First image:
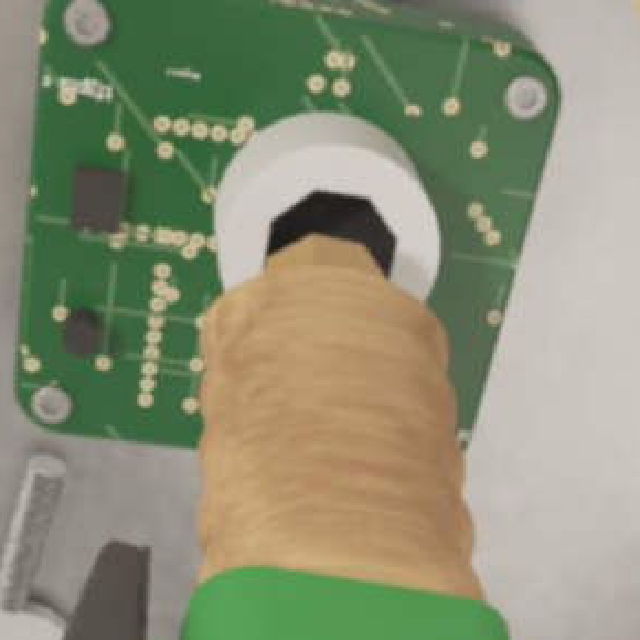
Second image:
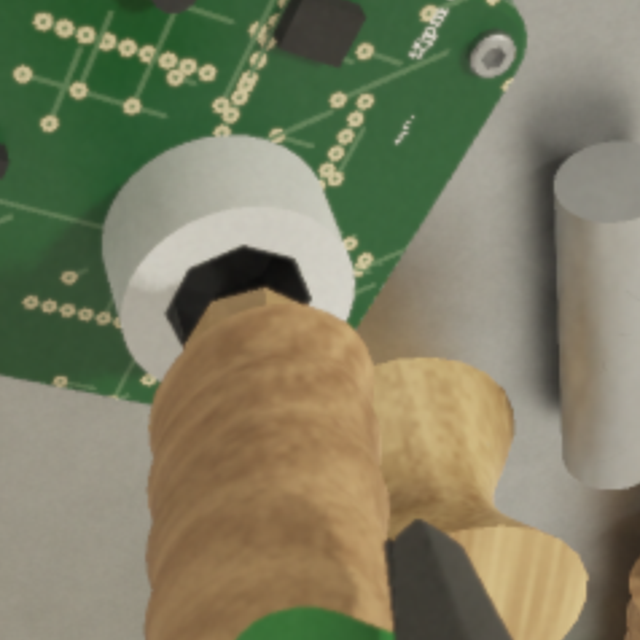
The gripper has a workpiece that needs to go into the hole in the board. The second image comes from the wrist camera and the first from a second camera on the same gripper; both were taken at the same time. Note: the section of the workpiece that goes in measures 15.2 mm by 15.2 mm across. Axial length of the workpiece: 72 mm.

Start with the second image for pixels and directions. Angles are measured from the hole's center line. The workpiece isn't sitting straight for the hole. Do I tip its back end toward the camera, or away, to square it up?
Away

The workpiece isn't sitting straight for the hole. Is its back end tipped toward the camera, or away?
Toward

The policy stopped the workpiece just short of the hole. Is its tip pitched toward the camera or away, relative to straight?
Its tip is pitched away from the camera.

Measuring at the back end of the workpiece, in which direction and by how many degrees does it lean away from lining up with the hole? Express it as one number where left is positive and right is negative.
+9.3°

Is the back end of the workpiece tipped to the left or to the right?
left

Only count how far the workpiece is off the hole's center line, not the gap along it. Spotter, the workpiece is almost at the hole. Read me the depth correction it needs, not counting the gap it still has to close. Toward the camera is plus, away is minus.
-2.0 mm
